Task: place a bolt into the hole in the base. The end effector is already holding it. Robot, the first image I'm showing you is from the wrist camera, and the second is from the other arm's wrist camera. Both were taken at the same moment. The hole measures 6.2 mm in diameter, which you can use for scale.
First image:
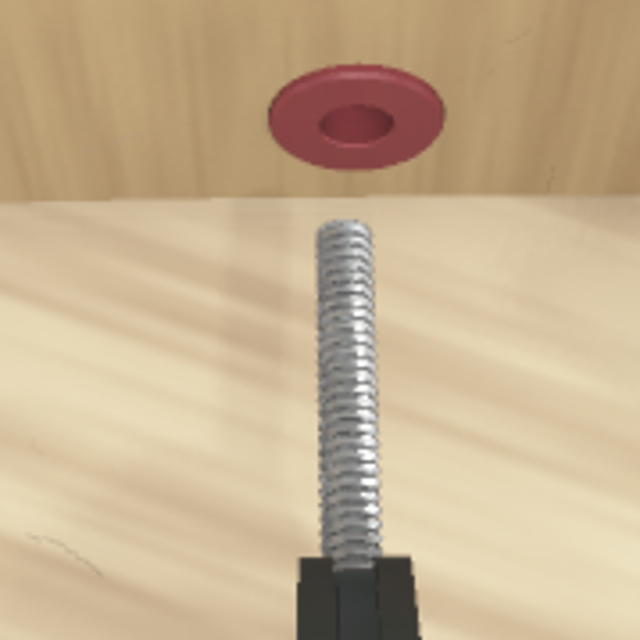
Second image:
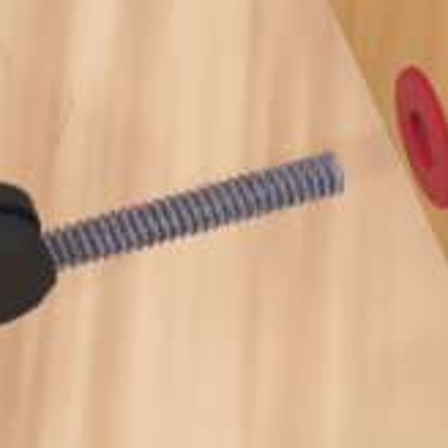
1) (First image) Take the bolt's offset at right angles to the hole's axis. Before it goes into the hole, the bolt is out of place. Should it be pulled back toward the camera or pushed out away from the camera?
Pulled back

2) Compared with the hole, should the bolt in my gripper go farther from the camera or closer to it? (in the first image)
It should go closer to the camera.

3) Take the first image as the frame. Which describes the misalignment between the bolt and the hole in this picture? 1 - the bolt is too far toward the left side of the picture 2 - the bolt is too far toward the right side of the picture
1

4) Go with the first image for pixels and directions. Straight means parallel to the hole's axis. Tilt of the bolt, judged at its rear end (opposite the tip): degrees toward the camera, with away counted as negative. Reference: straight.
3°

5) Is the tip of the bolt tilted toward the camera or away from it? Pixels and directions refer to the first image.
away
